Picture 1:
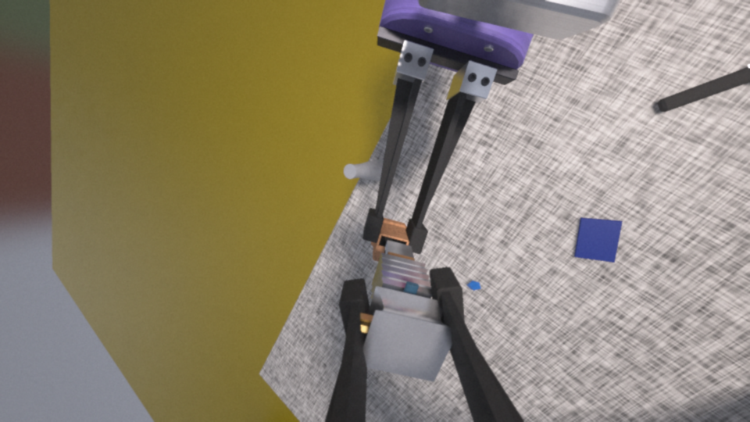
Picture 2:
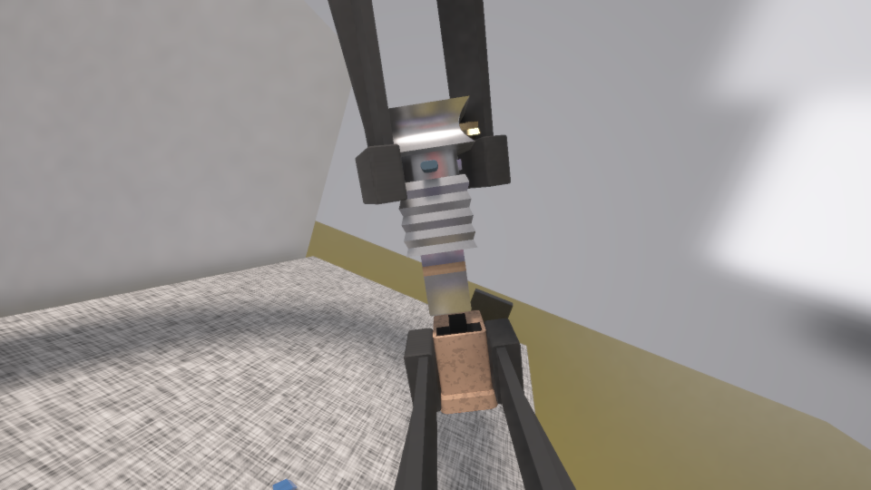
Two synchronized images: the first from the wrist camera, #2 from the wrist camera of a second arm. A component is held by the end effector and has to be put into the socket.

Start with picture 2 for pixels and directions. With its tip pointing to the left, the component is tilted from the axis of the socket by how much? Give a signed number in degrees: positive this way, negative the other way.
0

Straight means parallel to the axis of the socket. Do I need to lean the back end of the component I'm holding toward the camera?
Yes.

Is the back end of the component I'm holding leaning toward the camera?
No.

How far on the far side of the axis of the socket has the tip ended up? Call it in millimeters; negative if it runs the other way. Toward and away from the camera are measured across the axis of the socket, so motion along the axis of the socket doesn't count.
-3

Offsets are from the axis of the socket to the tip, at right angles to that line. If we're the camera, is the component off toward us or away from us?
toward us

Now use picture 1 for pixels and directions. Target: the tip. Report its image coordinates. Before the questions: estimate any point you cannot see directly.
(395,253)

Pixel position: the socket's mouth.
(390,250)

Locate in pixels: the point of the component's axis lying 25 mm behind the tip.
(398,275)

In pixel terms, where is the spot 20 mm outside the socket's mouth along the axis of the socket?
(392,264)

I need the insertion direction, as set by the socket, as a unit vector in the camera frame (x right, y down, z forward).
[0.01, -0.28, 0.96]

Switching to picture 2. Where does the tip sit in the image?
(450,307)

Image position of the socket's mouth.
(457,323)

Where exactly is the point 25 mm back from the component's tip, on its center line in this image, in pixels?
(441,245)

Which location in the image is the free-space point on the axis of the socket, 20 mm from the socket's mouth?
(451,276)

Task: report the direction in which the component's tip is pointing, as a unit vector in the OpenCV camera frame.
[0.14, 0.98, 0.13]

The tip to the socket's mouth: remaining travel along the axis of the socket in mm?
9 mm

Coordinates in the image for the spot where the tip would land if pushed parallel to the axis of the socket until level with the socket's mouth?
(452,326)

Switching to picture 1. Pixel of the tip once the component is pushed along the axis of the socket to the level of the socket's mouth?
(394,247)

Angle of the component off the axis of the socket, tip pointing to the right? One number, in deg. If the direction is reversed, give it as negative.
1
